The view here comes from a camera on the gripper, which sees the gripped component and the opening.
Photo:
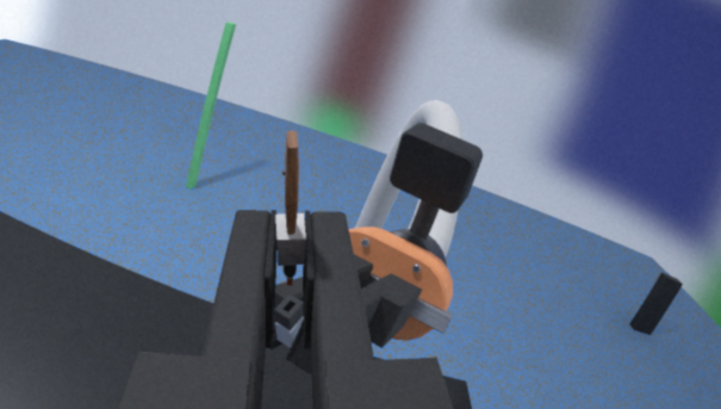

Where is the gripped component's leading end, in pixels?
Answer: (289, 280)
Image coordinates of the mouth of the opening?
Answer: (289, 306)
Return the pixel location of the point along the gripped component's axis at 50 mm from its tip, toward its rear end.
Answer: (291, 173)
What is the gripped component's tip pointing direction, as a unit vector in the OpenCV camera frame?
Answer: [-0.02, 0.66, 0.75]
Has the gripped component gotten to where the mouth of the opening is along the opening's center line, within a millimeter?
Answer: No
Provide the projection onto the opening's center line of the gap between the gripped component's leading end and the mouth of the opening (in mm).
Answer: 12.8 mm
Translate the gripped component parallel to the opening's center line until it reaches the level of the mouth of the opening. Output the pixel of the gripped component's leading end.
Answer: (290, 301)
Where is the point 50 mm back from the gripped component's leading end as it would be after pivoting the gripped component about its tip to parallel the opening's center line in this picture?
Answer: (282, 161)
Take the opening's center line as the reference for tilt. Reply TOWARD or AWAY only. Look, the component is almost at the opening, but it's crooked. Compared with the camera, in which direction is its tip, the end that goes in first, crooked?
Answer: AWAY
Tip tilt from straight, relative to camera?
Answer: 5° away from the camera.
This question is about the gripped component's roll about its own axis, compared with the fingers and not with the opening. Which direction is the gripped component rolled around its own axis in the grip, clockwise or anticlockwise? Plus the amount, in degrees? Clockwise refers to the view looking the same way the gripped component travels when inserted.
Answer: Can't tell exactly from this view: somewhere between 9 degrees clockwise and 21 degrees anticlockwise. A closer look or another angle would help.
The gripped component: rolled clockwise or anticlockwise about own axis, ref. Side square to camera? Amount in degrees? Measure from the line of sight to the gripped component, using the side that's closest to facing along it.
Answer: Can't tell exactly from this view: probably between 15 degrees clockwise and 14 degrees anticlockwise. A closer look or another angle would help.
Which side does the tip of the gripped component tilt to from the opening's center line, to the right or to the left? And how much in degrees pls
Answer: Left, 2 degrees
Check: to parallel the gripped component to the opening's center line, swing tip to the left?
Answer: No
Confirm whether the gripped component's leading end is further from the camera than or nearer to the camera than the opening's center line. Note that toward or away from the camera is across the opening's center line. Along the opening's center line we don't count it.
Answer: Further
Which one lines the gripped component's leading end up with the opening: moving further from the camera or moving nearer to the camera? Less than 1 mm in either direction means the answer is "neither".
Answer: Nearer
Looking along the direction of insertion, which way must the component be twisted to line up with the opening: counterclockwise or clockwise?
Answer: clockwise
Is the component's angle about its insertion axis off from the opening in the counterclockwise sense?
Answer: Yes.
